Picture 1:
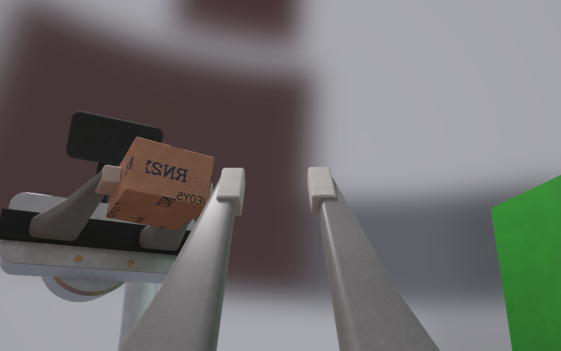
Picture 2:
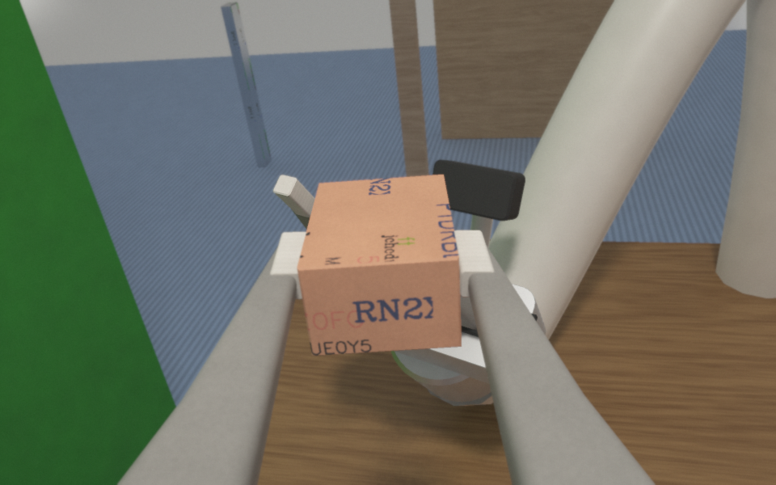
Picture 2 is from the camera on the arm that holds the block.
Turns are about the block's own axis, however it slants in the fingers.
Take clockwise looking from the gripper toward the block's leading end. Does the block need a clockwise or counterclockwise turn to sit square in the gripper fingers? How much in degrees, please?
clockwise, 4.3°
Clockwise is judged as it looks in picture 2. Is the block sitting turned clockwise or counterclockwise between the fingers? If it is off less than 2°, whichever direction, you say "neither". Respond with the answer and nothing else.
counterclockwise
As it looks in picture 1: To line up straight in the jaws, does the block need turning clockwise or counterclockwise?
counterclockwise
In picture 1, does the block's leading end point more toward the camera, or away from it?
toward
